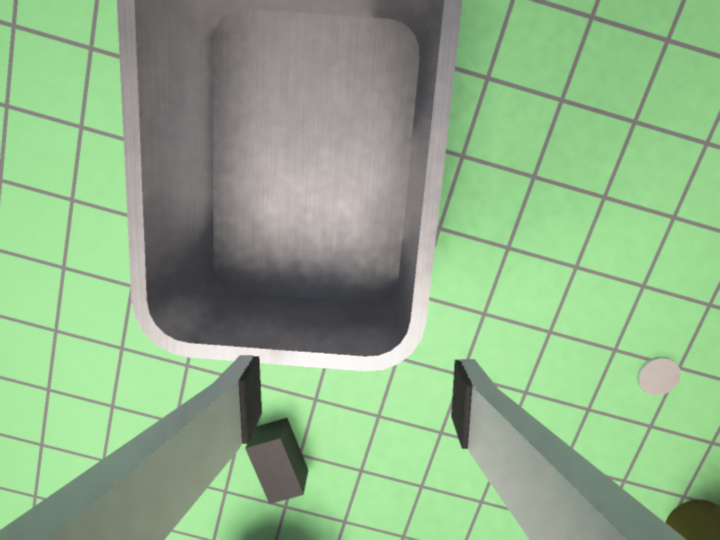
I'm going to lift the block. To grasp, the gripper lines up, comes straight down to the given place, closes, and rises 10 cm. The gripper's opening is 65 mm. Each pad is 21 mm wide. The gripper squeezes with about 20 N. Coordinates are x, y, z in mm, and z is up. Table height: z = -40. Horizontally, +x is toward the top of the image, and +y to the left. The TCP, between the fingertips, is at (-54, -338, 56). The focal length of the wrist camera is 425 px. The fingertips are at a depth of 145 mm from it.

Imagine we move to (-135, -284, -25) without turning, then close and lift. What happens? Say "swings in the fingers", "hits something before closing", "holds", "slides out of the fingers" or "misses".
holds

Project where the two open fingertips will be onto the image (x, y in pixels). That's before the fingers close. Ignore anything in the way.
(210, 445) and (323, 447)
